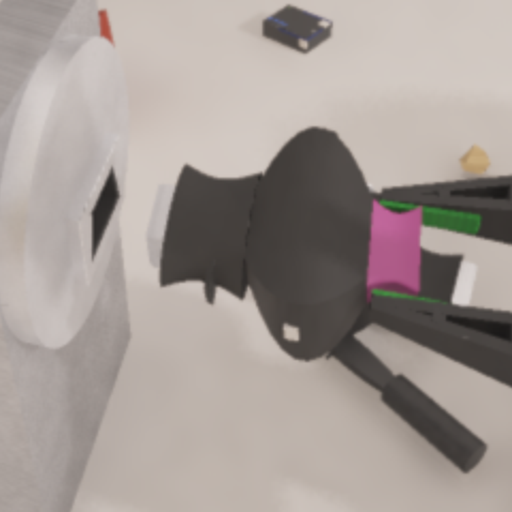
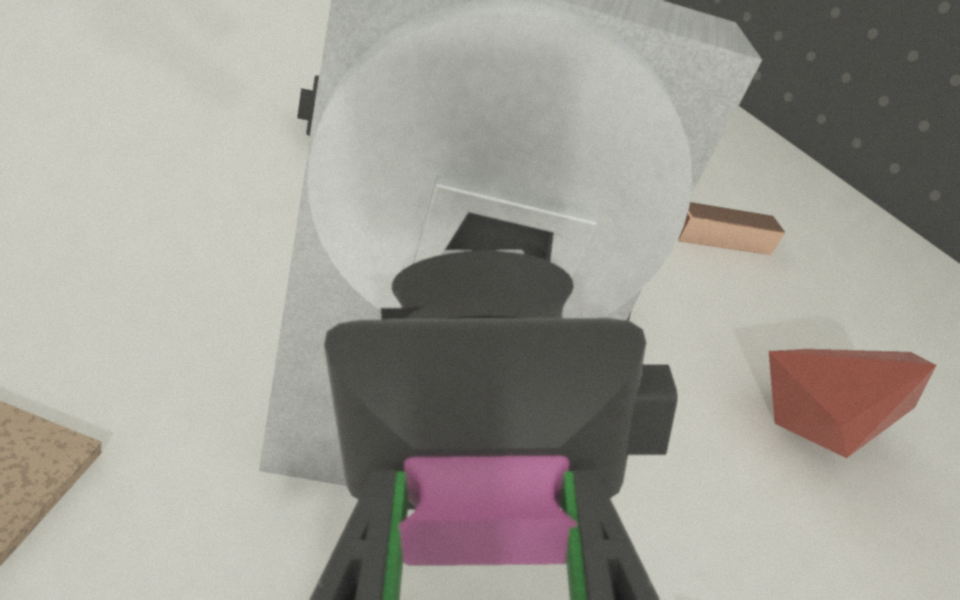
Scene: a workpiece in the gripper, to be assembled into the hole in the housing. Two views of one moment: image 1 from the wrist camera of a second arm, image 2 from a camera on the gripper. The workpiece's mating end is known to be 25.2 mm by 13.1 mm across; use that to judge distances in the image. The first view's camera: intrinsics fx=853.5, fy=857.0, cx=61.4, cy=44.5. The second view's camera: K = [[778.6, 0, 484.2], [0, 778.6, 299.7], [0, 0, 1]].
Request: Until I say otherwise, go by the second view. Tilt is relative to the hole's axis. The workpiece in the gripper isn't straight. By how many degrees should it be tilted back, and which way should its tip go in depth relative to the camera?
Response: 2°, tip toward the camera

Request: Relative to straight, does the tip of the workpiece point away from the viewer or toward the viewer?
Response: away

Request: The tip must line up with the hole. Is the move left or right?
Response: right

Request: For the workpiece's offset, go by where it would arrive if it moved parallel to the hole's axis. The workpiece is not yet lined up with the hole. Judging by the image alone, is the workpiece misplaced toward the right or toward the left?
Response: Toward the left

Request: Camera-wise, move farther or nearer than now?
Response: Farther

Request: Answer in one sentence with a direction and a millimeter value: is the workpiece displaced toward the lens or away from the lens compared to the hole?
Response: It is displaced 7 mm toward the lens.

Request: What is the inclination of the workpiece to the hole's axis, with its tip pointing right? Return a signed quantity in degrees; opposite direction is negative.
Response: -1

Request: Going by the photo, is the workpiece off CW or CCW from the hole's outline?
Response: It's off 16° CCW.
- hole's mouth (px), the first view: (104, 208)
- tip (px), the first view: (155, 220)
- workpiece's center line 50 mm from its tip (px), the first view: (321, 243)
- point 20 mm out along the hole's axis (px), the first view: (163, 218)
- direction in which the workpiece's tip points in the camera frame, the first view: [-0.93, -0.06, 0.37]
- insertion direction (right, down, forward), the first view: [-0.93, -0.10, 0.34]
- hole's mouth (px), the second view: (501, 249)
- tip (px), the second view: (482, 272)
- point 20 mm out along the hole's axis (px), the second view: (502, 297)
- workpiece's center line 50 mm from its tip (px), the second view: (485, 423)
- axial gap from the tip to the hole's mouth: 19 mm
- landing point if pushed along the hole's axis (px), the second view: (482, 226)
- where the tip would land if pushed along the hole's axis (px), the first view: (96, 209)

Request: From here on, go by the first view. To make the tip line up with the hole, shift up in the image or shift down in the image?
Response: up

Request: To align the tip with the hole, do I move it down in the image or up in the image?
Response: up
